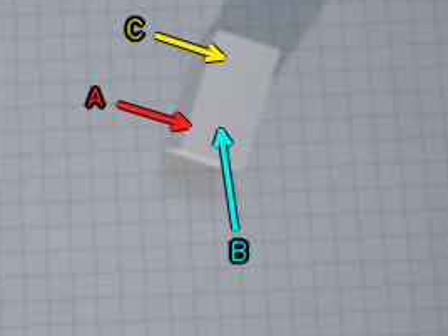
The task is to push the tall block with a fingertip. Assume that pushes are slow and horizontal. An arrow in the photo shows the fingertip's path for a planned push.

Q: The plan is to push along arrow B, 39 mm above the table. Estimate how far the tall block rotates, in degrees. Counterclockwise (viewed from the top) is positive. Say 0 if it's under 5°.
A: 0
